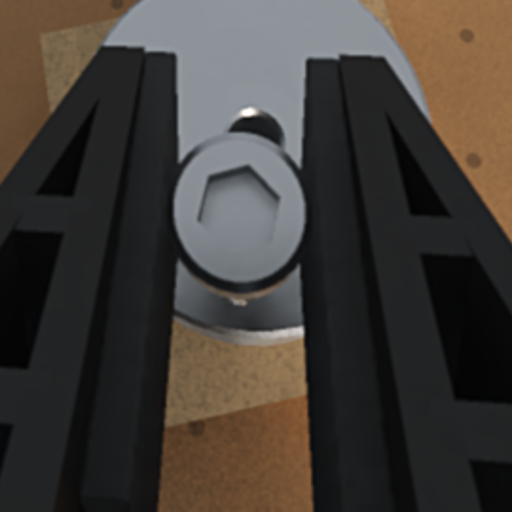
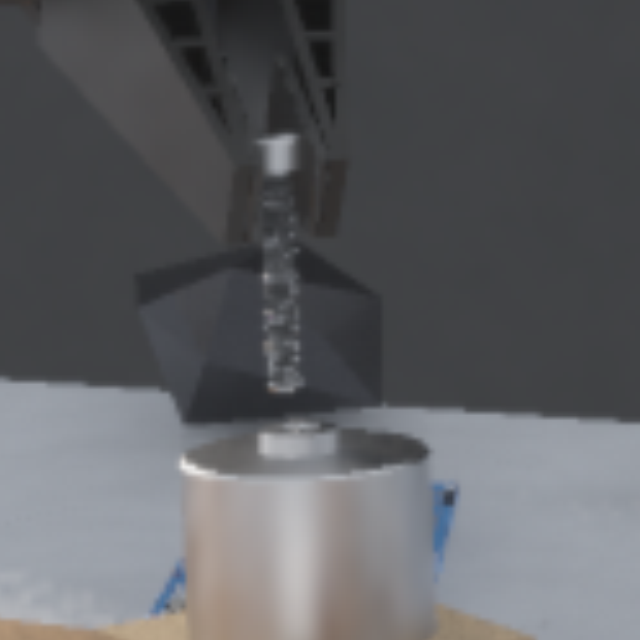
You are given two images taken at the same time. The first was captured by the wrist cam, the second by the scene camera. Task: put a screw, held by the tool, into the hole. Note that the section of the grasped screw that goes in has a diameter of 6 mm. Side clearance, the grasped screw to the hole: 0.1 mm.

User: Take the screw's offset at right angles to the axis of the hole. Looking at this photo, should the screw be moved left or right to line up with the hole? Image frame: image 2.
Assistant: It should be moved right.
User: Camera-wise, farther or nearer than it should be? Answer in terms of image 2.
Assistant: Farther
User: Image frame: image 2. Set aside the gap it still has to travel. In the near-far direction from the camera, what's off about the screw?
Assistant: It's too far from the camera.
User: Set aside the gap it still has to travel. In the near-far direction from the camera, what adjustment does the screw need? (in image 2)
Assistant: Move it nearer the camera.
